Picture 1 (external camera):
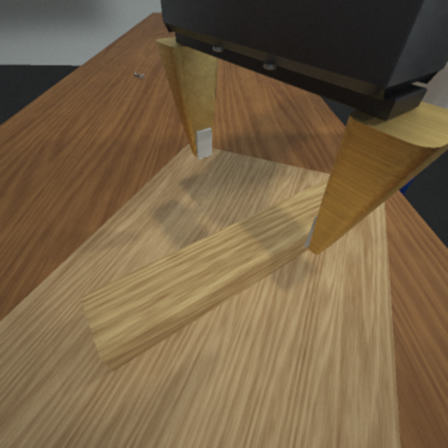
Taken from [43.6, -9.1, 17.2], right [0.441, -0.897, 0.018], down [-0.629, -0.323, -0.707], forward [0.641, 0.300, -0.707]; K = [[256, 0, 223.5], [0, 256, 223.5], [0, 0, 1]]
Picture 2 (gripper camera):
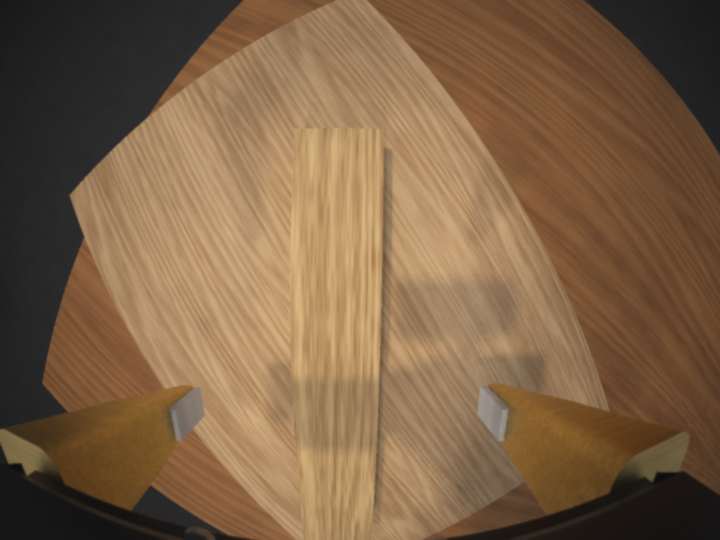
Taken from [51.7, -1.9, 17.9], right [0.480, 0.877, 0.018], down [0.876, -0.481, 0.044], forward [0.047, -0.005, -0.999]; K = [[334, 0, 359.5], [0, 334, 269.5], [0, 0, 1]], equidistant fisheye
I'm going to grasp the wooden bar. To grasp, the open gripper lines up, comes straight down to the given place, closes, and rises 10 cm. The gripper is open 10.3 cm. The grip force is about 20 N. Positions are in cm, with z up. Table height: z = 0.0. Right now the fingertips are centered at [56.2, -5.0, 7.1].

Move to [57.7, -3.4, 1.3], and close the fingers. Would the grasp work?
Yes

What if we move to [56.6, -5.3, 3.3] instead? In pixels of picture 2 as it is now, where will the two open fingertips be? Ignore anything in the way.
[235, 380] and [449, 378]

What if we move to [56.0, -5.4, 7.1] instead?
[192, 401] and [465, 402]

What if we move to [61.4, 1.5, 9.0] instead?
[431, 472] and [652, 418]

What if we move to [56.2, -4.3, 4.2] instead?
[239, 370] and [469, 367]

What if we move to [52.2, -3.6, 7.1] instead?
[177, 294] and [468, 291]

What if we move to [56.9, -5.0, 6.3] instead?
[220, 409] and [478, 406]

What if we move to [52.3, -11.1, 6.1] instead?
[85, 362] and [284, 383]

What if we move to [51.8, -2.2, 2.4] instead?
[242, 261] and [456, 257]
